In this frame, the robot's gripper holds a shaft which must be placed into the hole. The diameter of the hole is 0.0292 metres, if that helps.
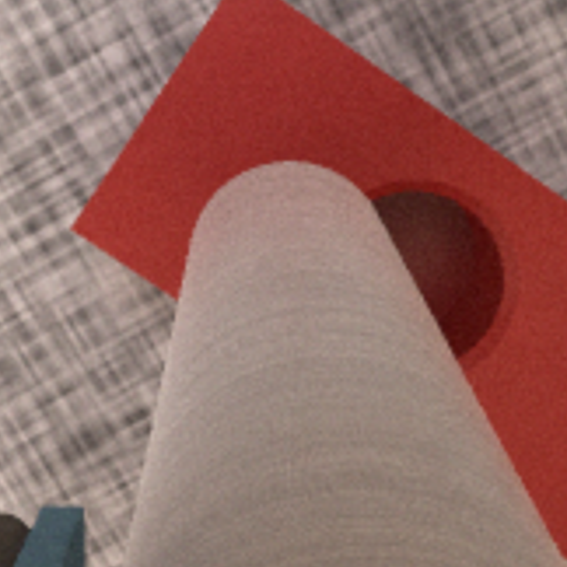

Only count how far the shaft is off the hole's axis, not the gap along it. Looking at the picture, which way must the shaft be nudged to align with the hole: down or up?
Down

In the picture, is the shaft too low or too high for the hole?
It's too high in the picture.

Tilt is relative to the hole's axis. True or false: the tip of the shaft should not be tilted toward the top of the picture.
True

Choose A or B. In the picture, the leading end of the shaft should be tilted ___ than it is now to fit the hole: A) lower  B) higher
A
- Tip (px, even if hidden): (288, 257)
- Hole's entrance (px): (412, 285)
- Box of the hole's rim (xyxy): [319, 193, 506, 375]
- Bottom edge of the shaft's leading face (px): (287, 337)
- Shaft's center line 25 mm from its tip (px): (294, 301)
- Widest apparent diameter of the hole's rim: 188 px
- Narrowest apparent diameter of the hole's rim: 180 px

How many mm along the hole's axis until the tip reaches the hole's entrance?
Unclear when looking along the axis: roughly 0 to 17 mm. A side view would settle it.
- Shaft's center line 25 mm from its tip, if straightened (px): (294, 293)
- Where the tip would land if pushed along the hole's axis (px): (285, 244)
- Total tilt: 2°
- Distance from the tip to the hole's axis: 20.9 mm
